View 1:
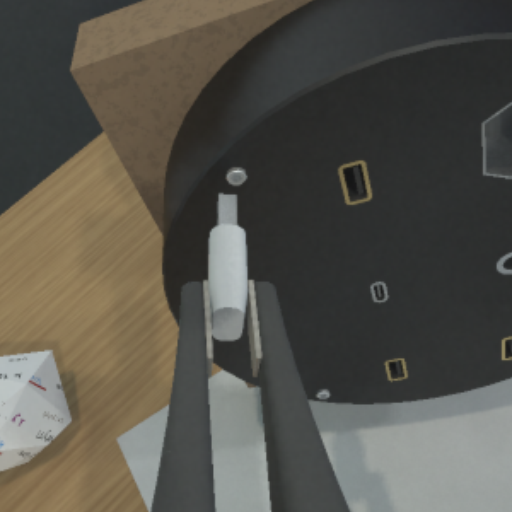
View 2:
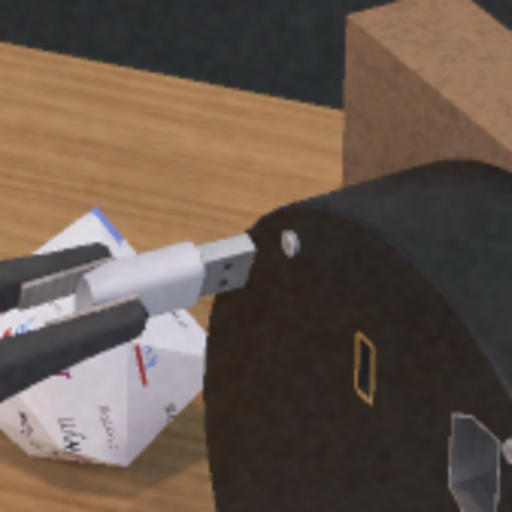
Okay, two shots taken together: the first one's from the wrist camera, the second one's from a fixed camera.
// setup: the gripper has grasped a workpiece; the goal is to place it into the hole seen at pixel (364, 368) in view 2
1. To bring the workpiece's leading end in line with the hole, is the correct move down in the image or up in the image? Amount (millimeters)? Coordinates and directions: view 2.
down, 27.5 mm

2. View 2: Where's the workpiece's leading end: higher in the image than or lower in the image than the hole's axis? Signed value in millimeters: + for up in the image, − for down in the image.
27.5

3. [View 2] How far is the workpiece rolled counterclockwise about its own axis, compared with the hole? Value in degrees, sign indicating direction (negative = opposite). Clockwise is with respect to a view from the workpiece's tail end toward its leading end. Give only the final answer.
-21

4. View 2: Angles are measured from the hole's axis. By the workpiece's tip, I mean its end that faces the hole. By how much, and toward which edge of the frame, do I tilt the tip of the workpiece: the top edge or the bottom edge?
2° toward the top edge

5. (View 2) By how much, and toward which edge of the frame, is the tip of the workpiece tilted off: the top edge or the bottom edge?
2° toward the bottom edge

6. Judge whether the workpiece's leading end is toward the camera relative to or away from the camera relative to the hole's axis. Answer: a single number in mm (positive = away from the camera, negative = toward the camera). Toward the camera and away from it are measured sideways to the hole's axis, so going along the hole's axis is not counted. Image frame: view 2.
19.5

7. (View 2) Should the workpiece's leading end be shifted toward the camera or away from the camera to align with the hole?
toward

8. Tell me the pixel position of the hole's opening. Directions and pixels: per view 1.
(355, 183)

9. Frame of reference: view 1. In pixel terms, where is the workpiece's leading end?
(226, 211)

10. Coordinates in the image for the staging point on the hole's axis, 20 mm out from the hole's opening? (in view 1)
(370, 239)

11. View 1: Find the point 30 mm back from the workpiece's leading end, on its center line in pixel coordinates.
(227, 304)

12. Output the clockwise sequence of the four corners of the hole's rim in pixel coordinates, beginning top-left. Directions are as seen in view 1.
(342, 168), (361, 163), (368, 197), (350, 202)

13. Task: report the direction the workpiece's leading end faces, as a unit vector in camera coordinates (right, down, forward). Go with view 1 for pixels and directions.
[0.03, -0.74, 0.67]

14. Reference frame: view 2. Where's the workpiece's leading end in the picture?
(246, 259)

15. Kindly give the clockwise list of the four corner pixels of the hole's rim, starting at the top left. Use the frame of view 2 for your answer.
(359, 336), (372, 348), (370, 400), (357, 388)

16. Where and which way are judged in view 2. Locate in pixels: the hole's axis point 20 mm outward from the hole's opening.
(276, 397)

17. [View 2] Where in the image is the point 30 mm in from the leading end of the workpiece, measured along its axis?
(109, 294)

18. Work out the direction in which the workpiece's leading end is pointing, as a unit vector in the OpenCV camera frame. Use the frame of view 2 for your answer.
[0.83, -0.22, 0.51]

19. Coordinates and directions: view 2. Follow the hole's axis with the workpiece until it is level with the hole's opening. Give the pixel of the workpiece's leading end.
(282, 248)

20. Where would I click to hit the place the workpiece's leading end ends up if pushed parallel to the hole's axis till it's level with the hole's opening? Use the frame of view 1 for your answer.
(224, 189)
